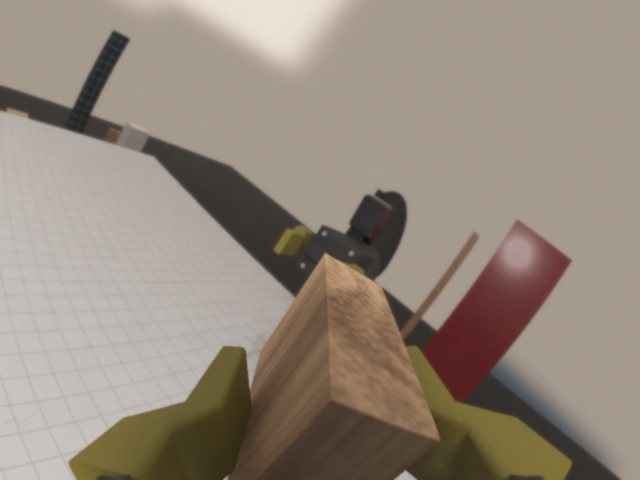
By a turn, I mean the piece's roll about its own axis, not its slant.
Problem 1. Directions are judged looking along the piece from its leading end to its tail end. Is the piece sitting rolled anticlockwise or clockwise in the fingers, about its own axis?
anticlockwise

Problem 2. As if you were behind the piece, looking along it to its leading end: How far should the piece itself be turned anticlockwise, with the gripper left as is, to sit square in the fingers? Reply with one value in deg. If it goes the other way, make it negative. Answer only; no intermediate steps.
32
